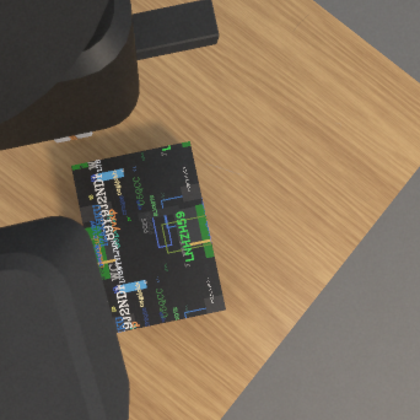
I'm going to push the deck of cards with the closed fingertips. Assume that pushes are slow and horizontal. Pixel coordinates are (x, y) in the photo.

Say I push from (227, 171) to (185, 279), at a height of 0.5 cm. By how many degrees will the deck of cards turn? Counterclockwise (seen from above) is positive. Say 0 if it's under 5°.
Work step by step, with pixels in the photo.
In the photo, it goes mostly down.
The center of mass is at (148, 236).
The push's line passes right of the center of mass.
Pushing down, right of the center of mass, turns it clockwise.
Answer: -21
